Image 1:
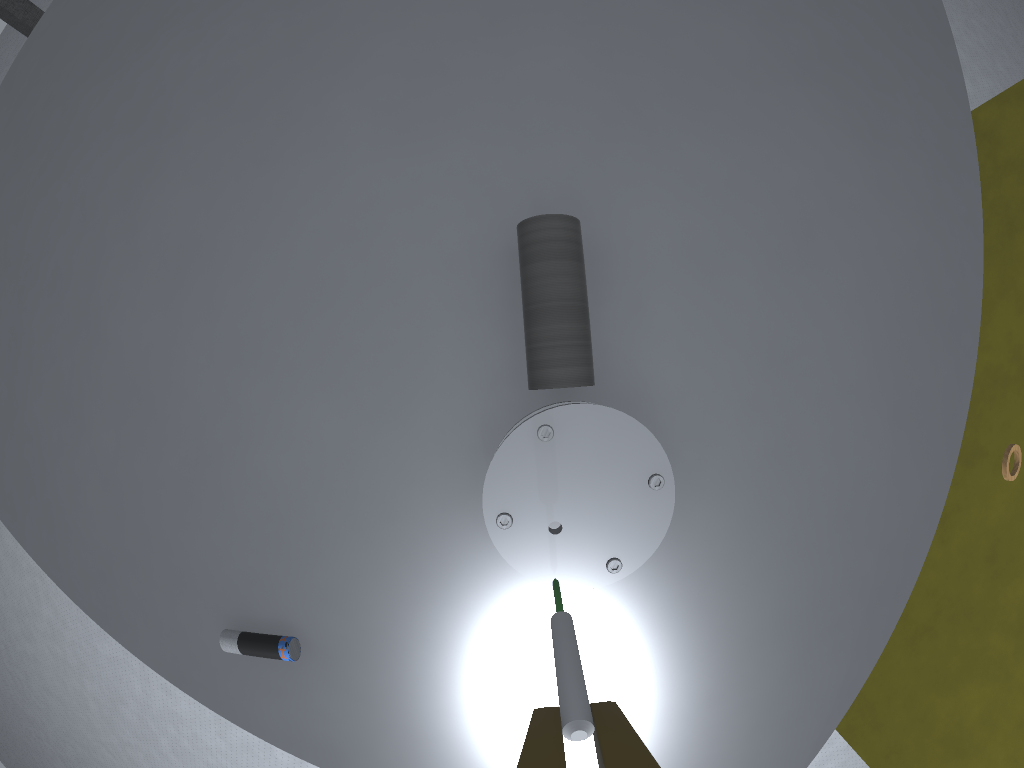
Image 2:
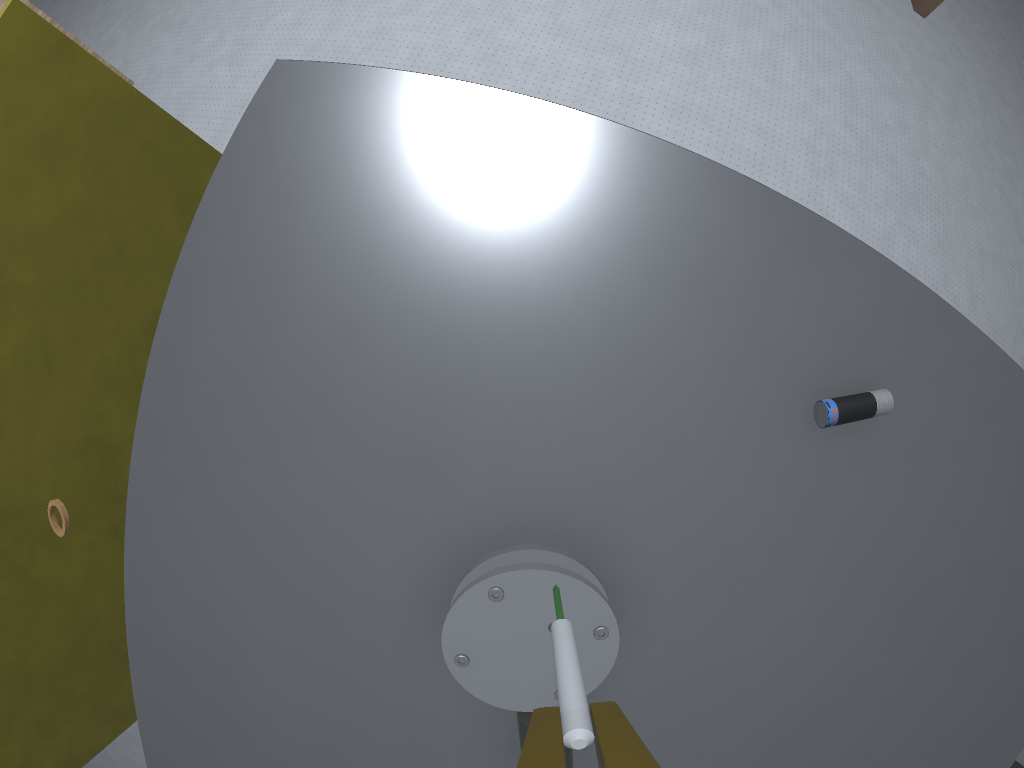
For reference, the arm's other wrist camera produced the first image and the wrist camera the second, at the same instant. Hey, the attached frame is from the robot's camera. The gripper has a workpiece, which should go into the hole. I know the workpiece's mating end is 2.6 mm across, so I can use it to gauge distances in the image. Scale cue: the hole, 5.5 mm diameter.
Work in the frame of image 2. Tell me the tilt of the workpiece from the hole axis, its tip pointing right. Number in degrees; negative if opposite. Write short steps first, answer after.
Tip at [555, 585]
50 mm back along its center line: [565, 652]
If it were straight, that would be at [565, 652]
The difference has a component of 0.0 px right
At about 3.33 px/mm, that's 0.0 / 3.33 = 0.0 mm
Its rear end leans asin(0.0 / 50) = 0° that way
So: 0
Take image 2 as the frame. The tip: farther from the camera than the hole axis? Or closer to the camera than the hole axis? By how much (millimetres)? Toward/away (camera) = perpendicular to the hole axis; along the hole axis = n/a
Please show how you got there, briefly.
Image 2: tip at [555, 585], hole at [554, 627]
Image 1: tip at [555, 578], hole at [555, 528]
Let g be the gap along the axis, d the offset away from image 2's camera, and s the offset to the right in image 2
s ≈ 2.7 mm
In image 2 it looks -17.4 mm out along the axis: 0.51 g + 0.86 d - 0.01 s = -17.4
In image 1 it looks 20.4 mm out along the axis: 0.31 g - 0.95 d - 0.07 s = 20.4
Solving: g = 1.6 mm, d = -21.2 mm
So: 21.2 mm closer
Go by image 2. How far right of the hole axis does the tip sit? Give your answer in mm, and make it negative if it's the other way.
+2.7
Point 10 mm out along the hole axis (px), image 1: [557, 536]
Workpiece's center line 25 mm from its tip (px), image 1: [559, 607]
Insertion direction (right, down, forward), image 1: [0.00, 0.00, 1.00]
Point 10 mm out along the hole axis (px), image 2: [555, 639]
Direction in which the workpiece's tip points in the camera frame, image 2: [0.00, 0.00, 1.00]
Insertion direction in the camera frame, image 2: [0.00, 0.00, 1.00]
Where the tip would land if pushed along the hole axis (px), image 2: [555, 583]
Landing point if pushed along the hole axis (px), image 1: [554, 577]
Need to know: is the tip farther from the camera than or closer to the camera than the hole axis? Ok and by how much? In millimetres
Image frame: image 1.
21.0 mm farther
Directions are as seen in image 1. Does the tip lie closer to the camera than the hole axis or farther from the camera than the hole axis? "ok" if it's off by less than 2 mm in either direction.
Farther
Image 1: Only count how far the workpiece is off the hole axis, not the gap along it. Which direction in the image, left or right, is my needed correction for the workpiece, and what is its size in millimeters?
Right, 3.6 mm
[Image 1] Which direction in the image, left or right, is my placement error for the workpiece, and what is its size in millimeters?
Left, 3.6 mm
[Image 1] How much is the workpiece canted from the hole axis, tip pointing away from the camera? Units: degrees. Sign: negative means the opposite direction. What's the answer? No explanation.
0
